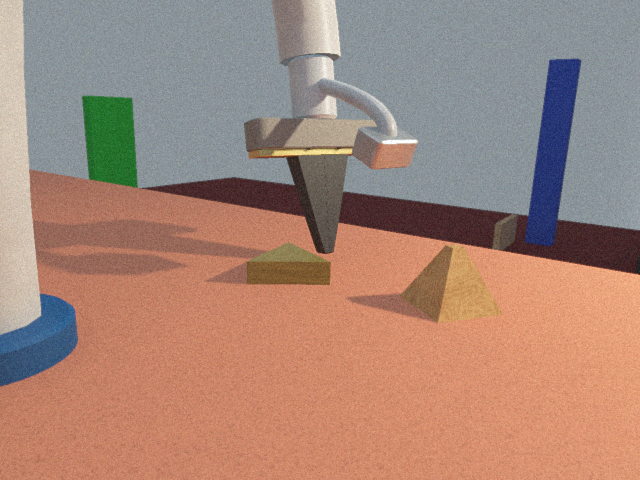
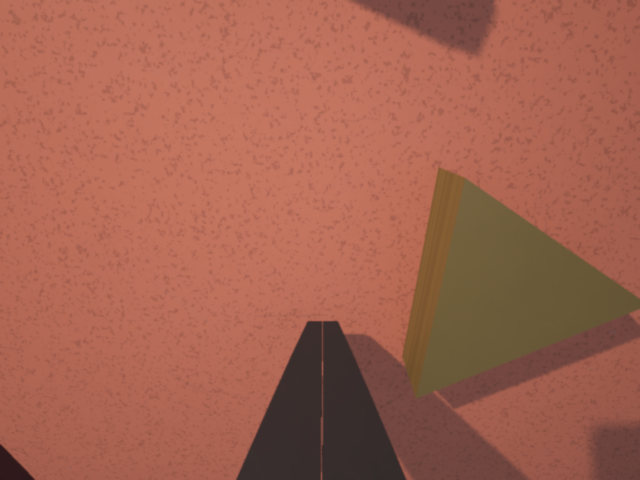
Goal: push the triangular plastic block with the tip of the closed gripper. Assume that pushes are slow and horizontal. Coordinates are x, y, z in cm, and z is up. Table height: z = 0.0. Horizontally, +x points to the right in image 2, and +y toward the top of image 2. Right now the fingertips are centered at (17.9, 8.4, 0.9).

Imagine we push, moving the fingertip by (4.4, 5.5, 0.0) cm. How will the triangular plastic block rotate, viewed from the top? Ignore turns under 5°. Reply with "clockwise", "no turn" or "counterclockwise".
clockwise

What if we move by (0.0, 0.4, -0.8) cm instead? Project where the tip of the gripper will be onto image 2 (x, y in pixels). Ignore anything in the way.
(323, 310)

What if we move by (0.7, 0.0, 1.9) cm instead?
(347, 376)

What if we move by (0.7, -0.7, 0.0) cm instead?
(342, 350)

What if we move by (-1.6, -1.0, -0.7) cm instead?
(278, 343)
